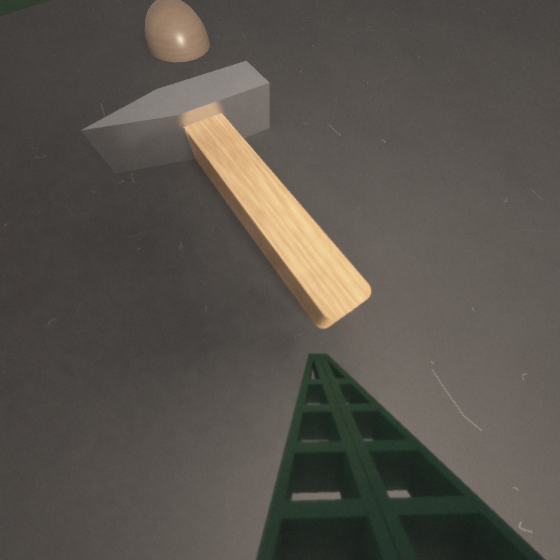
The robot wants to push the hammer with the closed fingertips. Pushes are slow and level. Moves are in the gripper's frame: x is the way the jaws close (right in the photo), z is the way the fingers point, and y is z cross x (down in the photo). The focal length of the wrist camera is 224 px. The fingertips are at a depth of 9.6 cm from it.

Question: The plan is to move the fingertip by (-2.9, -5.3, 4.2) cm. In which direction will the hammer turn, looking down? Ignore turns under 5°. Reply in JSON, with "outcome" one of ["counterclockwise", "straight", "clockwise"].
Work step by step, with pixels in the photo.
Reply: The push goes from (317, 357) to (254, 224).
In the photo, it goes mostly up.
The center of mass is at (205, 123). Projected to the push's height, it's at (203, 115).
The push's line passes through the center of mass.
Pushing up, through the center of mass, slides it with almost no turn.
Answer: {"outcome": "straight"}
